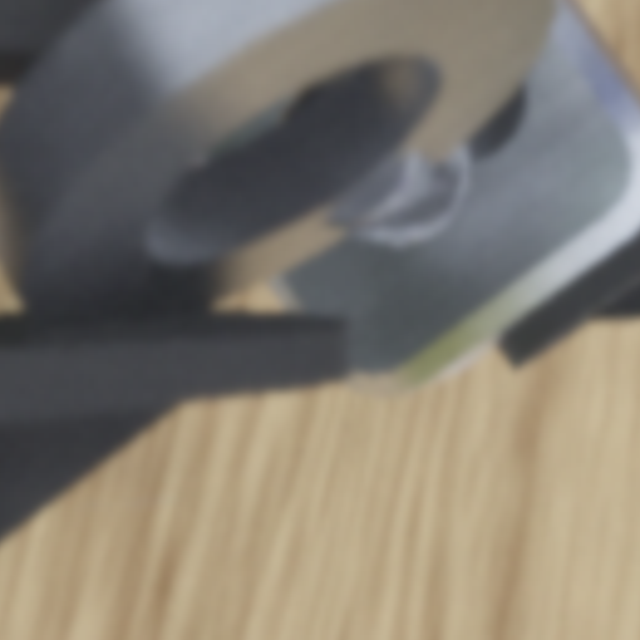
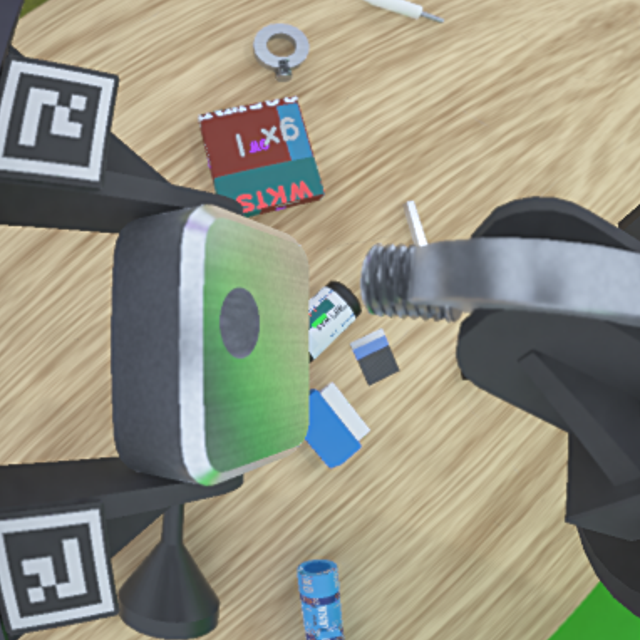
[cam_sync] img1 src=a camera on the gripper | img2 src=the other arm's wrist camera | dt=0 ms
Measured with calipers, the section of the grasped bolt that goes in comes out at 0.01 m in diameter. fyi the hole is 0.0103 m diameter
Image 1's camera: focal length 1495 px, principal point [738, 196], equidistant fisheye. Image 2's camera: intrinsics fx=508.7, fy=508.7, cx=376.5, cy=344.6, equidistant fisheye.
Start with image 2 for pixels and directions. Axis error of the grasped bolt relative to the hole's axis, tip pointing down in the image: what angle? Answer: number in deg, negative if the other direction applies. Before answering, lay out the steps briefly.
Tip at [374, 279]
30 mm back along its center line: [605, 297]
If it were straight, that would be at [605, 273]
The difference has a component of 24.1 px down in the image
At about 8.26 px/mm, that's 24.1 / 8.26 = 2.9 mm
Its rear end leans asin(2.9 / 30) = 6° that way, so its tip points up in the image
Final answer: -6

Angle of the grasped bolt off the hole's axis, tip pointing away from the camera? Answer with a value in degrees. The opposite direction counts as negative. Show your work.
If it were straight, the grasped bolt would be seen about 70° from end-on
It's seen about 67° from end-on
Its rear end leans 70 - 67 = 3° closer to the camera, so its tip points farther from the camera
Final answer: 3
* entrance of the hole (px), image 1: [465, 99]
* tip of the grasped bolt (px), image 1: [402, 172]
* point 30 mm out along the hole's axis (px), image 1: [339, 66]
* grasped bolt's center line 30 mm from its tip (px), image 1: [211, 93]
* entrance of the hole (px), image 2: [240, 322]
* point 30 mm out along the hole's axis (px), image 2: [448, 318]
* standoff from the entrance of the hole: 19.3 mm
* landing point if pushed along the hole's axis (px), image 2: [252, 286]
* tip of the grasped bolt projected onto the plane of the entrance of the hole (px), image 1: [474, 177]
